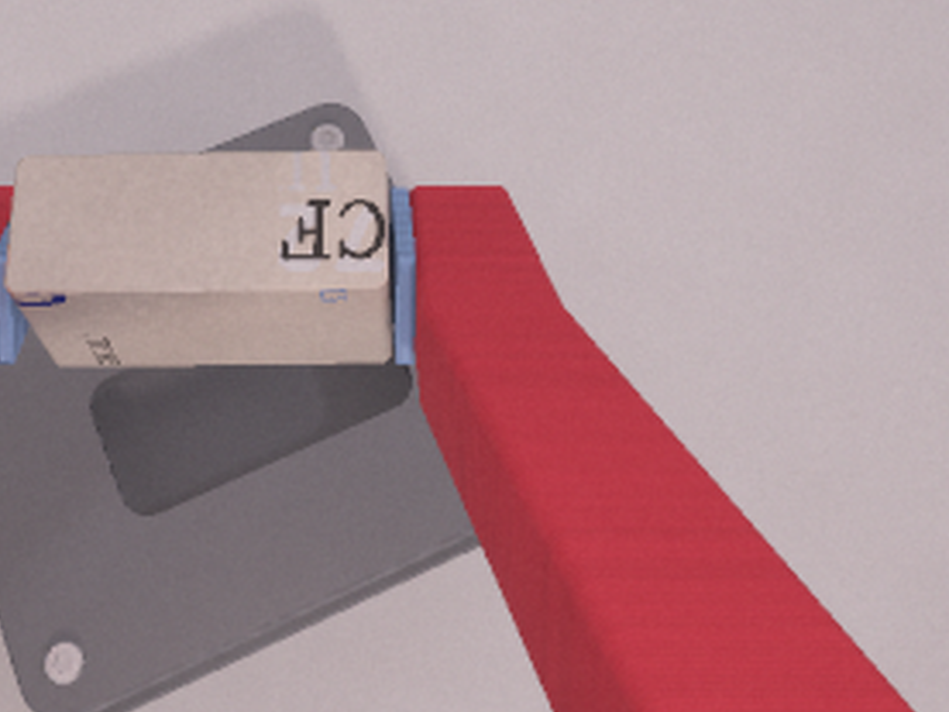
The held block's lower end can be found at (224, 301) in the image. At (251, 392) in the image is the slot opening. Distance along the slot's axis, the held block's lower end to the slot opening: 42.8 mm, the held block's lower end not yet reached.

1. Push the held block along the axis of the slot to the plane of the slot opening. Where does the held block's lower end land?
(245, 407)

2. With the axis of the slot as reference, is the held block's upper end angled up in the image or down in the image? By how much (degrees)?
up, 1 degree

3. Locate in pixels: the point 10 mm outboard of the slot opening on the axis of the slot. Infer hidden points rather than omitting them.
(247, 370)

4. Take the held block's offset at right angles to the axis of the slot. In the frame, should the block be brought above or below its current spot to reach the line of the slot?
Above

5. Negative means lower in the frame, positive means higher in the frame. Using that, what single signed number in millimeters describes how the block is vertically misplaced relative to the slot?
-1.8 mm

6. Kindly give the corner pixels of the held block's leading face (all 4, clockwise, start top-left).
(63, 242), (390, 237), (392, 363), (52, 367)

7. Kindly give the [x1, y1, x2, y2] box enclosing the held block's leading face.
[52, 237, 392, 367]

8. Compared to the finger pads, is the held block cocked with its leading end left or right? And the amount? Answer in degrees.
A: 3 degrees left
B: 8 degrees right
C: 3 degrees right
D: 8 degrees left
C

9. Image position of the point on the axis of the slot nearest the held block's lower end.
(232, 283)

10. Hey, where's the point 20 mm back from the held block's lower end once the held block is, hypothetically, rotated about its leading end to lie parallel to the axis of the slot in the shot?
(210, 232)

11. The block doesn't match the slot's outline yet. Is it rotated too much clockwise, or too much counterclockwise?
It's rotated too much clockwise.

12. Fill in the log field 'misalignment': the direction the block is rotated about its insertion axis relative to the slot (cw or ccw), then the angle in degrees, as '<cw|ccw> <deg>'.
cw 24
